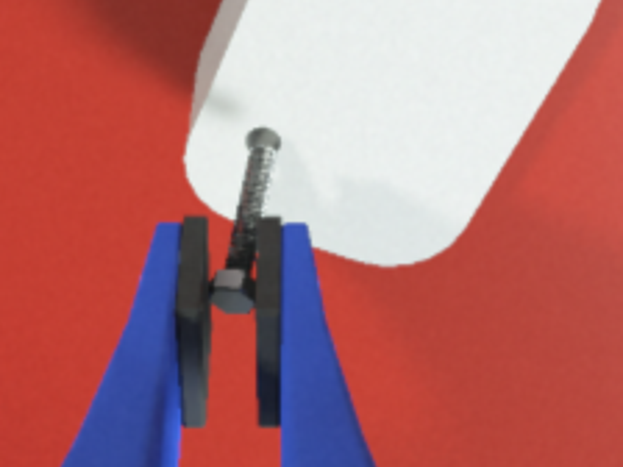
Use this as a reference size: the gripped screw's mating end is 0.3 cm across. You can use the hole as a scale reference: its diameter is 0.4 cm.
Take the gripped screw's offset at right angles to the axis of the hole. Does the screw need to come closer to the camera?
No.

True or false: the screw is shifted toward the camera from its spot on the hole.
True

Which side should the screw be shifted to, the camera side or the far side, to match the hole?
The far side, 2 mm.

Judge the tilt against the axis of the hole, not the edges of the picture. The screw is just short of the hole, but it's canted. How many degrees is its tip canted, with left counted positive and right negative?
-6°

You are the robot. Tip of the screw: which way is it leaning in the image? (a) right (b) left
a

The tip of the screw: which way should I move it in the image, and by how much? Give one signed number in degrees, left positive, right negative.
6°

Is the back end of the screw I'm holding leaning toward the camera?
No.
